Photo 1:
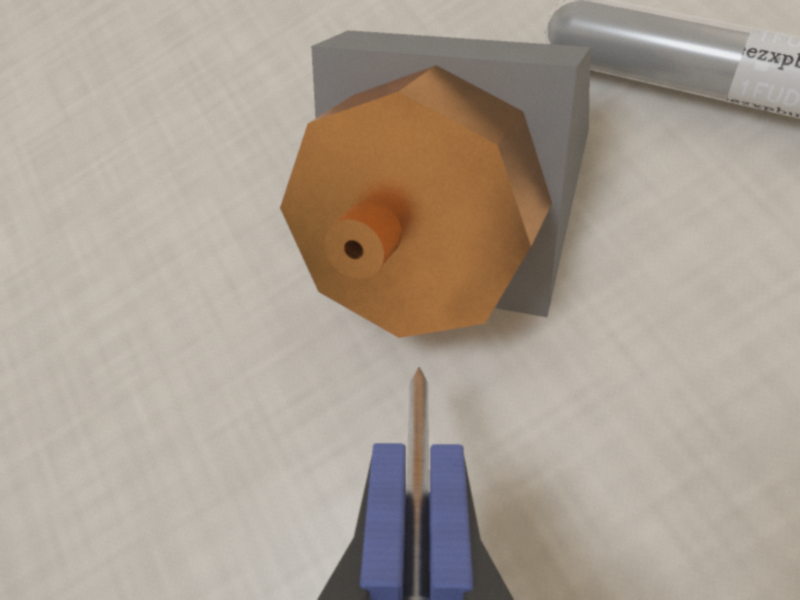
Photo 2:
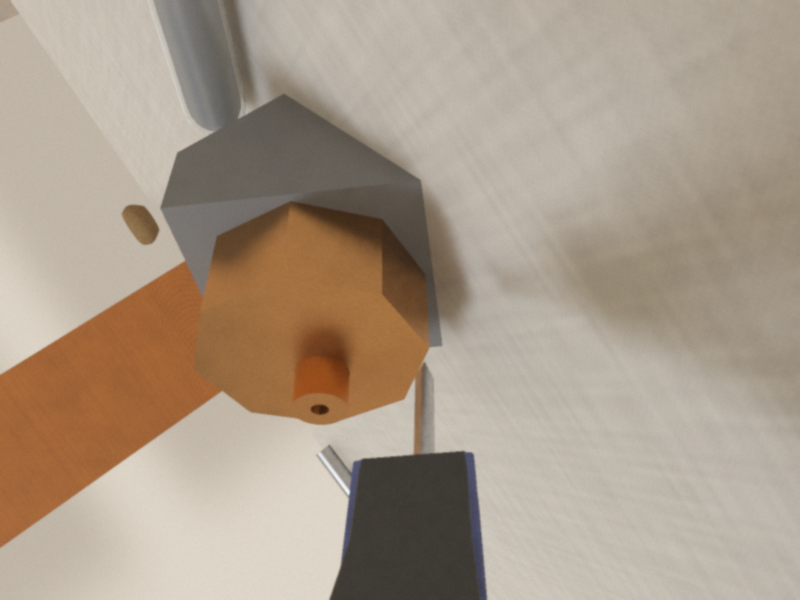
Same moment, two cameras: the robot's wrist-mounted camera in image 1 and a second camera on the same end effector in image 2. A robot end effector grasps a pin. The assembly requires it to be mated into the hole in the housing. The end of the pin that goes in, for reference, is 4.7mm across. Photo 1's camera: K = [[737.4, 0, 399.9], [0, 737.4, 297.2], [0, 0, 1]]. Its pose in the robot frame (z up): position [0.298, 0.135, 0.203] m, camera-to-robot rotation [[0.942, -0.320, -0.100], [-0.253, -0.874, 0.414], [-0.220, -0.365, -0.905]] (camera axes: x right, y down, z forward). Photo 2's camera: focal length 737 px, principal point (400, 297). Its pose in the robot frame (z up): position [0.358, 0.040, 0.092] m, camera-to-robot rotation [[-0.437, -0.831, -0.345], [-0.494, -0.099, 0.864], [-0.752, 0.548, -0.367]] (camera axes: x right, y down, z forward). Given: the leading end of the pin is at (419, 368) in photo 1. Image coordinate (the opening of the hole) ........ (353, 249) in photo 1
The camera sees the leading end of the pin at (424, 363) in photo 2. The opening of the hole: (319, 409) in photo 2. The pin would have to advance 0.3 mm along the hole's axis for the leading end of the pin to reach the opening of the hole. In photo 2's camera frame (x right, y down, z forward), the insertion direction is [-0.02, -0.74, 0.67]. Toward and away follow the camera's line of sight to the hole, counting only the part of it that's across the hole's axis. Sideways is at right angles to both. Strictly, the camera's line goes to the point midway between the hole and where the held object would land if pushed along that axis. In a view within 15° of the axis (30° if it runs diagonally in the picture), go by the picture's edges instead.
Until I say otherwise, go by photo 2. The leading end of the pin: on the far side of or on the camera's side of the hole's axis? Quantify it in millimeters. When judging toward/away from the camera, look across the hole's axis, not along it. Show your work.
Photo 2: tip at (424, 363), hole at (319, 409)
Photo 1: tip at (419, 368), hole at (353, 249)
Let g be the gap along the axis, d the offset away from photo 2's camera, and s the offset to the right in photo 2
s ≈ 27.0 mm
In photo 2 it looks -12.8 mm out along the axis: 0.84 g + 0.55 d - 0.04 s = -12.8
In photo 1 it looks 32.2 mm across the axis (right is positive): -0.86 d + 0.51 s = 32.2
Solving: g = 0.1 mm, d = -21.4 mm
=> 21.4 mm to the camera's side
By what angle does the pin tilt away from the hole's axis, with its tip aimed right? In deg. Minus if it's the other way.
3
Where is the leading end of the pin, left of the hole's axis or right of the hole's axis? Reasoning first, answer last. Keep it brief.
Tip at (424, 363), hole at (319, 409)
Gap along the axis ≈ 0.3 mm
Pushed straight in, it lands at (424, 362)
Its miss has a component of 103.6 px right
Scale that way ≈ 3.84 px/mm
Offset = 103.6 / 3.84 = 27.0 mm
=> Right
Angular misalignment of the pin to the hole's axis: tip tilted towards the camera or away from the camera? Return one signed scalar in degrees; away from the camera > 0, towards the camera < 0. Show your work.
If it were straight, the pin would be seen about 53° from end-on
It's seen about 35° from end-on
Its tail end leans 53 - 35 = 18° towards the camera, so its tip points away from the camera
=> 18
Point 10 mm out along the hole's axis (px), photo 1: (336, 268)
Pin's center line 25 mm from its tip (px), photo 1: (418, 433)
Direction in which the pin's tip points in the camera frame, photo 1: [0.03, -0.49, 0.87]
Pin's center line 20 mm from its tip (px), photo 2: (424, 413)
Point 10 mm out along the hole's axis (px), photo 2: (317, 441)
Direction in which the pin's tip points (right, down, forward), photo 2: [0.03, -0.49, 0.87]
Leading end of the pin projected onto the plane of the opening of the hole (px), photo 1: (419, 367)
